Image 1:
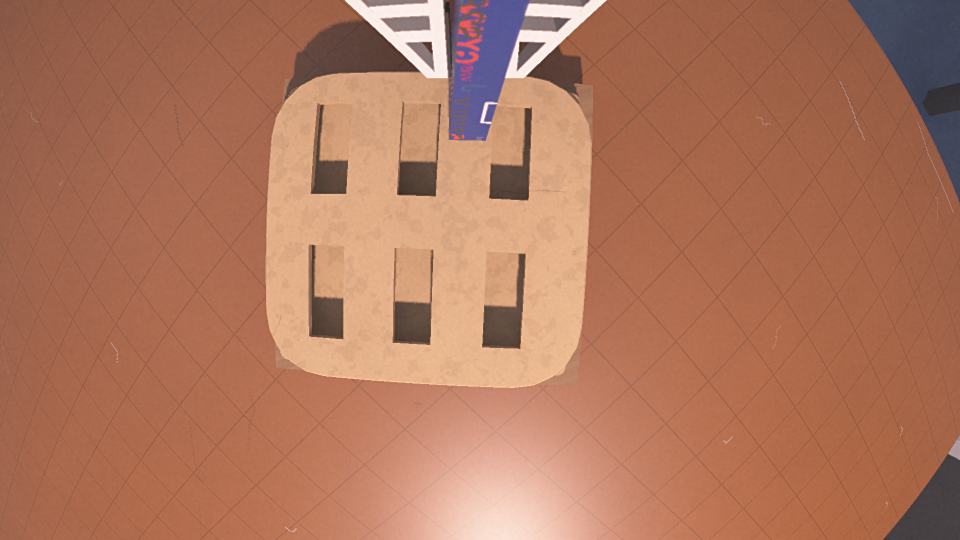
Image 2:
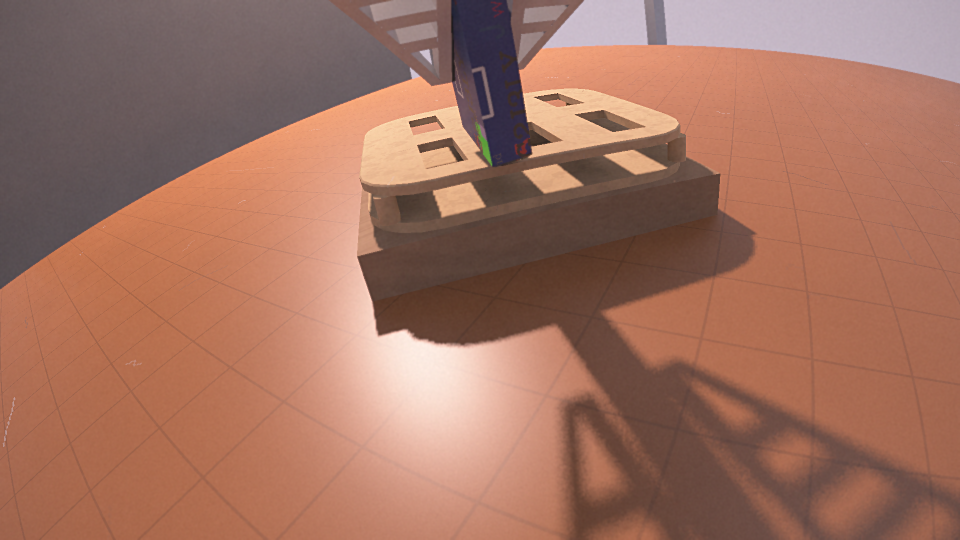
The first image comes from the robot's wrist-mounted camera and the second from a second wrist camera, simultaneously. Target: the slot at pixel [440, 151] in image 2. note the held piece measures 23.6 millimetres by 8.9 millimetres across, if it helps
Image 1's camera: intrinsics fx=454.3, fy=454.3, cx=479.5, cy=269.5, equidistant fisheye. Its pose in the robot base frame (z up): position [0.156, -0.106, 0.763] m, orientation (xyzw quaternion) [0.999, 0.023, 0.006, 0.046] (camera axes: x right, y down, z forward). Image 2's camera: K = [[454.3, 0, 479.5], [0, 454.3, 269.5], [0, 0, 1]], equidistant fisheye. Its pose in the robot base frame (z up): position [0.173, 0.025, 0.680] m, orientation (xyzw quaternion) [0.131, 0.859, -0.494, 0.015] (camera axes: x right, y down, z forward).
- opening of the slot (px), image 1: [511, 151]
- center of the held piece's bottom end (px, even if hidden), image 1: [466, 98]
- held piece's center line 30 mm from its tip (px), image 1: [478, 30]
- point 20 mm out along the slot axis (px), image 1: [518, 135]
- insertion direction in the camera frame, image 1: [-0.01, -0.09, 1.00]
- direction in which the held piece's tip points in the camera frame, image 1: [-0.10, 0.09, 0.99]
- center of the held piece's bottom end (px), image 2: [495, 142]
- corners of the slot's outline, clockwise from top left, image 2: [416, 145], [451, 137], [468, 159], [425, 169]
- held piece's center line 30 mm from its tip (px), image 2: [468, 14]
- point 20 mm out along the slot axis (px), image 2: [424, 74]
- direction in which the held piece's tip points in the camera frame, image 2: [0.19, 0.72, 0.66]
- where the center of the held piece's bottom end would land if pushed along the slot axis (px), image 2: [497, 153]
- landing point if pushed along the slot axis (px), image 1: [467, 101]
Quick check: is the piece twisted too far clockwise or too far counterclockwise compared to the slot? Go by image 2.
counterclockwise
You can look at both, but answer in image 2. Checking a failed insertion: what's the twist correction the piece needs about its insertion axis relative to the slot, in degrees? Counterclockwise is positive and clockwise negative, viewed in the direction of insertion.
-3°
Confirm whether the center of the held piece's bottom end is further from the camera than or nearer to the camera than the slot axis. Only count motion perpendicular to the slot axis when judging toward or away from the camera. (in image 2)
nearer
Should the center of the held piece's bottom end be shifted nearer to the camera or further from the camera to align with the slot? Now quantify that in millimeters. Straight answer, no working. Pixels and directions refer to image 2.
further, 10.8 mm
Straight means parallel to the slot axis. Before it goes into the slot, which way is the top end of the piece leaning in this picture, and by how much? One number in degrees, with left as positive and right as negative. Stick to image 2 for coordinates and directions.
3°
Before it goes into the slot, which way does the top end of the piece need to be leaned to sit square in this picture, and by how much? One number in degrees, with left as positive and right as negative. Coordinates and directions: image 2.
-3°
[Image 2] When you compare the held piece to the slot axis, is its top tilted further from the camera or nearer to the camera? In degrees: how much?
nearer, 11°
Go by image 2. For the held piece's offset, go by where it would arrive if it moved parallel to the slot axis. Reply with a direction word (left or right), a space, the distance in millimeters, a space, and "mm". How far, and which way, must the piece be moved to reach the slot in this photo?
left 13.3 mm
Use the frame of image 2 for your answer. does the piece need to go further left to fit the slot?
yes
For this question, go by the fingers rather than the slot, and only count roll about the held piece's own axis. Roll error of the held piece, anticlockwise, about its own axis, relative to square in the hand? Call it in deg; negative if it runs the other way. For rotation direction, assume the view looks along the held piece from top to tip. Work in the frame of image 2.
0
